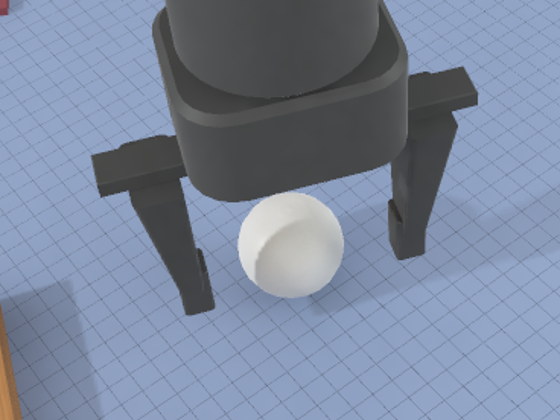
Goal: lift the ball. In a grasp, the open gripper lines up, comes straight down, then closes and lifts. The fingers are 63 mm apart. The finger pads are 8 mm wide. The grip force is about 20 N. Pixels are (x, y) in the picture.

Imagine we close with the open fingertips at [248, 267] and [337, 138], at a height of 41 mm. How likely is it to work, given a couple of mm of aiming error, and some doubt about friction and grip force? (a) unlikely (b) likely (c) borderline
a
